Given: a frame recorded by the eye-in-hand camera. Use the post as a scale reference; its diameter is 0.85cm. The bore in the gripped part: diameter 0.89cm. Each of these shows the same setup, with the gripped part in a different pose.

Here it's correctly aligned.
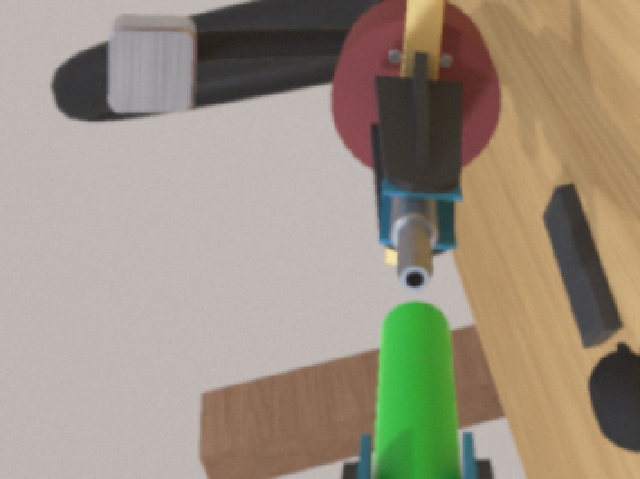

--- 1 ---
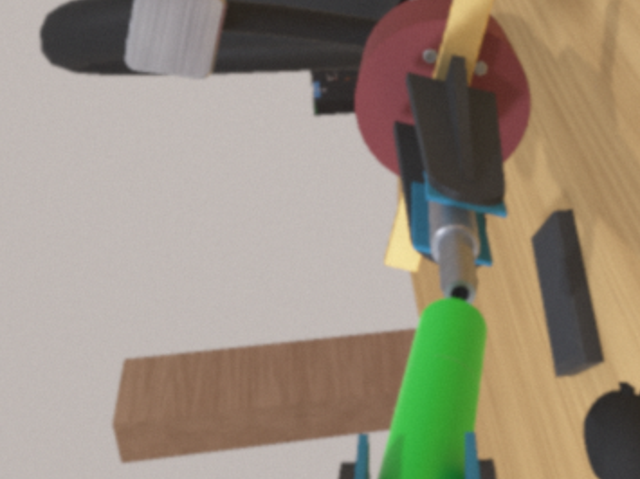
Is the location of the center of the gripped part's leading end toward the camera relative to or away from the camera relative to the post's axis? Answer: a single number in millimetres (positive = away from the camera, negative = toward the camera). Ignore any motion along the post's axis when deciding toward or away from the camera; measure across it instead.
0.4
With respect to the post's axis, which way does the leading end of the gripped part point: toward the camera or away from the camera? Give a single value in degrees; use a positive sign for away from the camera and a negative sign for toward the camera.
-0.5
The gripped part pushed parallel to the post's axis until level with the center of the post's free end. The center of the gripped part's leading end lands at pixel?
x=450, y=296

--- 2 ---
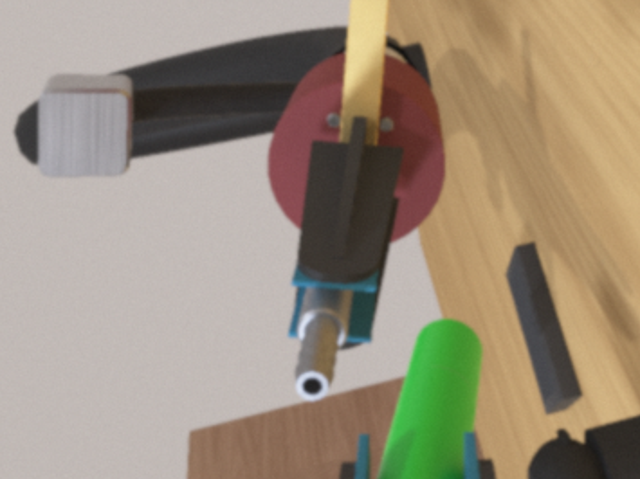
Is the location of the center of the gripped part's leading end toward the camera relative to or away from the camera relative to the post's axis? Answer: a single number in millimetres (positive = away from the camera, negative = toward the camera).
-12.3
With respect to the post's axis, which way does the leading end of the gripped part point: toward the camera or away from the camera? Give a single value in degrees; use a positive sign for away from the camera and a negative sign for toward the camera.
3.6
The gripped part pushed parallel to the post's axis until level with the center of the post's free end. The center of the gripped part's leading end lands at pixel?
x=447, y=339

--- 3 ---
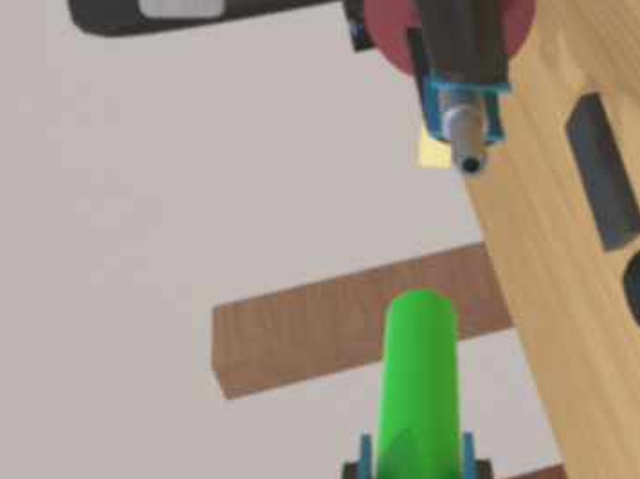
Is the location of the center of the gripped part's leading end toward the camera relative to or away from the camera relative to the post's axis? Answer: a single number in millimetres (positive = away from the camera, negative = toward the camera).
17.8
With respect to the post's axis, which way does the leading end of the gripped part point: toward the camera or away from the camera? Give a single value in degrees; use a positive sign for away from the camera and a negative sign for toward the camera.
0.8
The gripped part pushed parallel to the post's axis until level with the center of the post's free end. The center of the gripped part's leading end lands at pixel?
x=419, y=238

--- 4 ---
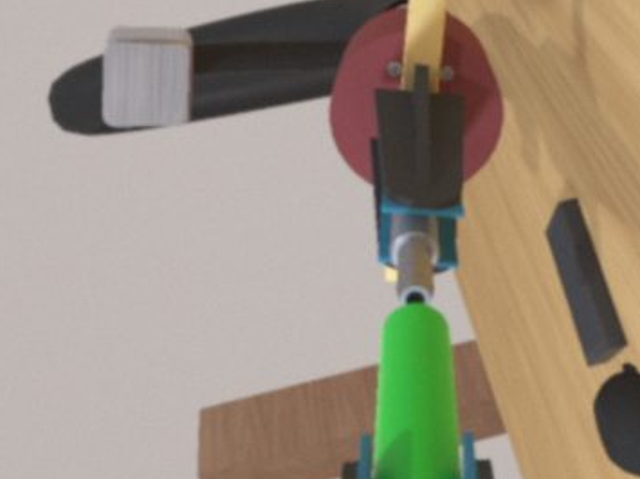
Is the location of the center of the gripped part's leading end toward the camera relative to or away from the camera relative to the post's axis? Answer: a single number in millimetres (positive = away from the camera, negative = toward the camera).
0.0
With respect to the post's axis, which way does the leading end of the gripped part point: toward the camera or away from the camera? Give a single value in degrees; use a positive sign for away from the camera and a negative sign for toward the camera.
0.0
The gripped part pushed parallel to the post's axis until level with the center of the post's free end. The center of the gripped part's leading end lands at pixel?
x=415, y=300

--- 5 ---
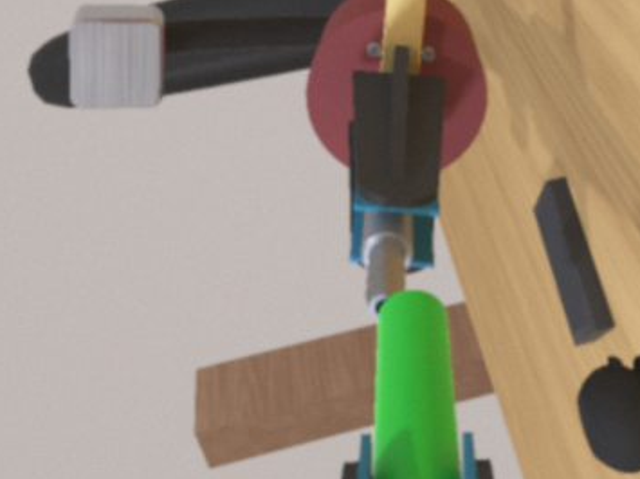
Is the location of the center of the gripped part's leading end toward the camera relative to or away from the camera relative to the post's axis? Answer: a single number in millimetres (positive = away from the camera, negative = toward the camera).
0.3
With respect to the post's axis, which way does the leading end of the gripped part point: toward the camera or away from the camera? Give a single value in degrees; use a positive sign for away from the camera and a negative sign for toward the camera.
-2.5
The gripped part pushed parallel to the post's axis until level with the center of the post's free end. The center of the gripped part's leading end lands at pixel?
x=412, y=309
